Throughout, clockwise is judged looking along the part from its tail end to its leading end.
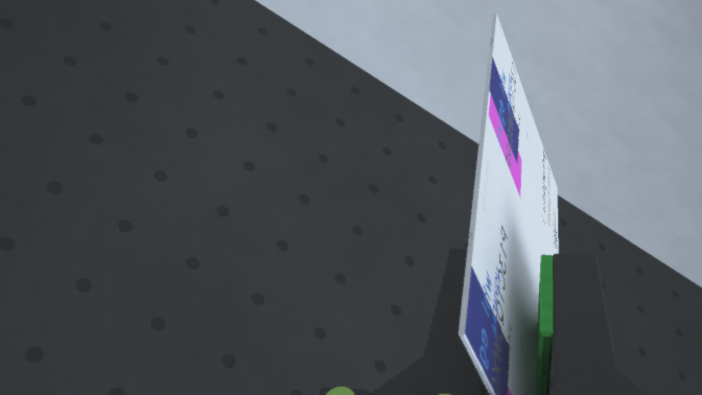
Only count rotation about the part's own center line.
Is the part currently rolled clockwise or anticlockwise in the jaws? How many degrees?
17 degrees anticlockwise
